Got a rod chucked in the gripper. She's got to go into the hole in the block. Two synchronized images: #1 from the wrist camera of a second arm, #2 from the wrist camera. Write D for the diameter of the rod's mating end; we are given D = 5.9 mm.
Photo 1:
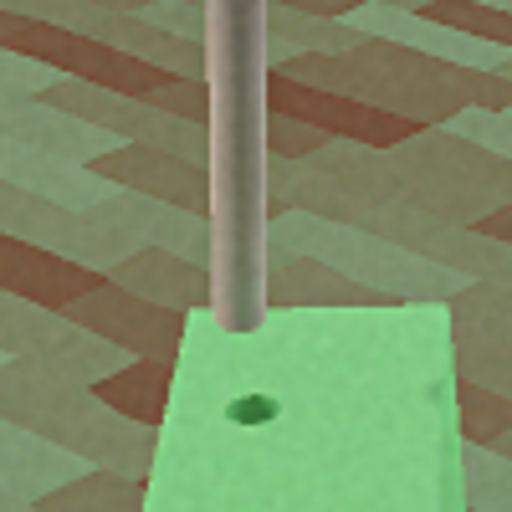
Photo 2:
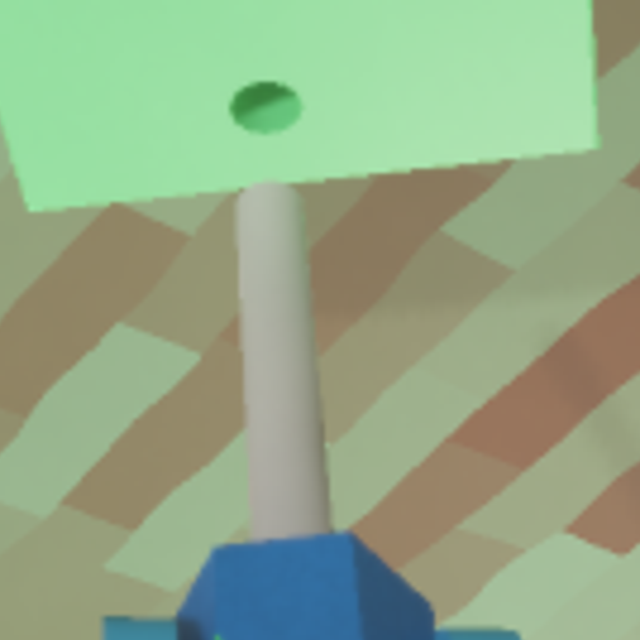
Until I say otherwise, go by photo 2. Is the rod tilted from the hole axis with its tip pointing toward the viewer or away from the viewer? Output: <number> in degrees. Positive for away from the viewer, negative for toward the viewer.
8
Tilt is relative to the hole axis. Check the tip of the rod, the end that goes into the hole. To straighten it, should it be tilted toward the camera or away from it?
Toward the camera
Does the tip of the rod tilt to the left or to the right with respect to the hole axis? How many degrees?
1 deg left
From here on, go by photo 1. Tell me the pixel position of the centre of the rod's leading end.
[239, 320]
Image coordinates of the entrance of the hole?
[253, 409]
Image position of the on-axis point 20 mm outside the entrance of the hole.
[228, 255]
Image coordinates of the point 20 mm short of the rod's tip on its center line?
[237, 159]
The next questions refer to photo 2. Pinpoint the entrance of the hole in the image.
[266, 108]
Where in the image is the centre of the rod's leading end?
[269, 205]
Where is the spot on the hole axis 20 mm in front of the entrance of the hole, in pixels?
[274, 280]
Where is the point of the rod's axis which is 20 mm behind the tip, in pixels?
[281, 373]
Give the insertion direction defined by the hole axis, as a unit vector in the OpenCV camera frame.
[0.02, -0.62, 0.79]
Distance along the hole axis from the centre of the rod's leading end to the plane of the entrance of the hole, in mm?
12 mm
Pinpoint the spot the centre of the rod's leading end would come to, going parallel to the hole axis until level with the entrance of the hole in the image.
[264, 108]
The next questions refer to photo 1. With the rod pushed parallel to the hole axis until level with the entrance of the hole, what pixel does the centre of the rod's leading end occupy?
[253, 409]
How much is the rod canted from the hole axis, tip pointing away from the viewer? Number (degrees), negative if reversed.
3
